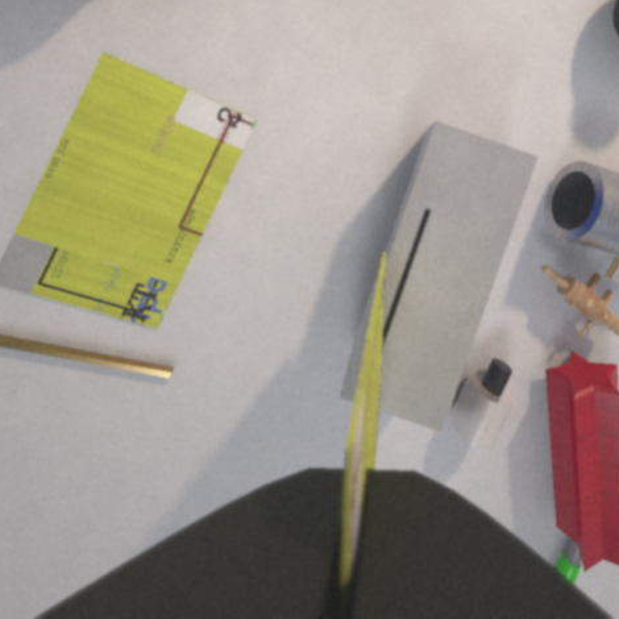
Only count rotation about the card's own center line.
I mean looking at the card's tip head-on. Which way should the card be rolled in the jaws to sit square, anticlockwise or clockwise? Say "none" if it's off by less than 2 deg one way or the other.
none
